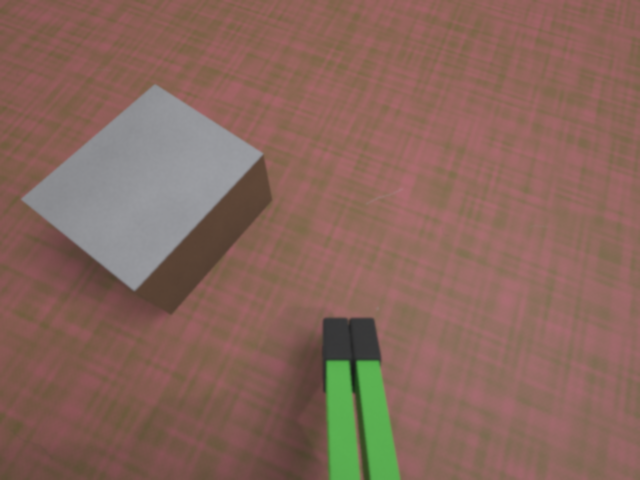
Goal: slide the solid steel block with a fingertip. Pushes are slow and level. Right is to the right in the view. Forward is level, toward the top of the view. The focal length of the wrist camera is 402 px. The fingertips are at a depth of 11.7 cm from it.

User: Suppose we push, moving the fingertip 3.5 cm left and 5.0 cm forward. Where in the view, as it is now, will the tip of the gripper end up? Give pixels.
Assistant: (240, 185)

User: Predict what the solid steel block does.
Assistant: It slides, and turns counterclockwise by about 20° (seen from above).

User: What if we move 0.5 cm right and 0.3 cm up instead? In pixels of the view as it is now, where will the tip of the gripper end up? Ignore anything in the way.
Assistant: (364, 333)

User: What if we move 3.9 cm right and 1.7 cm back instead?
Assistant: (489, 398)

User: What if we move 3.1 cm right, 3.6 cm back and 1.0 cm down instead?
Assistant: (458, 469)

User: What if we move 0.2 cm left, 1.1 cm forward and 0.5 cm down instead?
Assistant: (339, 300)
